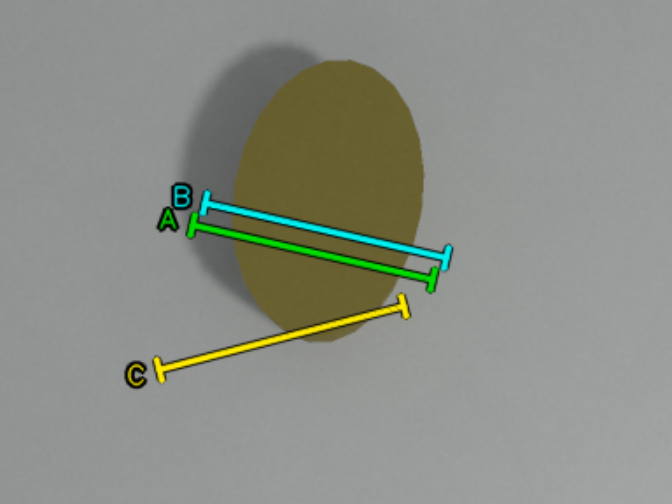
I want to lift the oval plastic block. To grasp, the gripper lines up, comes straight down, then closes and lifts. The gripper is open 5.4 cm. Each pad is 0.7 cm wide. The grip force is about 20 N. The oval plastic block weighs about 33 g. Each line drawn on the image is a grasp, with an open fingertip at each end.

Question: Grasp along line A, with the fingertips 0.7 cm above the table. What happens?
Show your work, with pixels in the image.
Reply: Open fingertips: (192, 225) and (432, 279)
Way in: clear.
The fingers overlap it by 1.4 cm from their tips.
Width at the pads: 3.7 cm
Once gripped, the pads press on it about 5° from head-on.
Weight: about 33 g
Center of mass: (329, 206), 1.0 cm horizontally from the middle of where it's gripped
The pads can hold that.
Answer: It's held firmly, and lifts cleanly.
